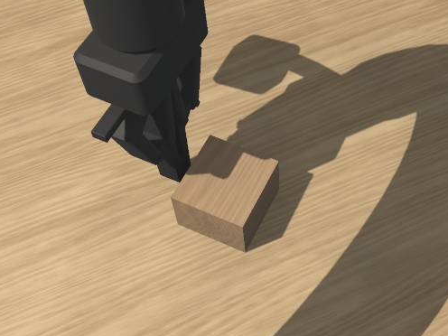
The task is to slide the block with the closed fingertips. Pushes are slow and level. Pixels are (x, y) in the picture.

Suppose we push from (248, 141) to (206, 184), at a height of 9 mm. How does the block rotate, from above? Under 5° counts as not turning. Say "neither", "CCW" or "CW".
CCW
